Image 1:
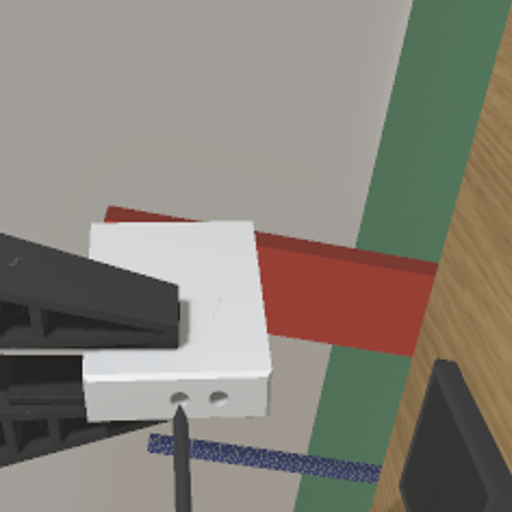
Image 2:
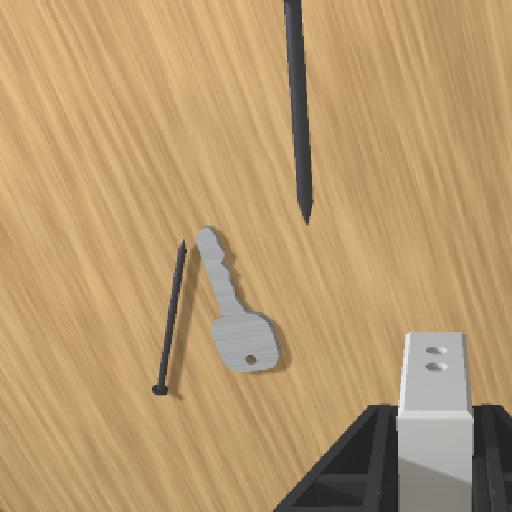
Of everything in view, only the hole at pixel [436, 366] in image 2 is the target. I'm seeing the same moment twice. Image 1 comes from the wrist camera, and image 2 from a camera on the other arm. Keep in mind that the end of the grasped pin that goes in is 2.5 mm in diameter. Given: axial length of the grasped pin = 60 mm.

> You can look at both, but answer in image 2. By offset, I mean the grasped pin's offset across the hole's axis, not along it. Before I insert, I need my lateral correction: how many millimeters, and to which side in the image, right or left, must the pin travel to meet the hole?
20.6 mm, right
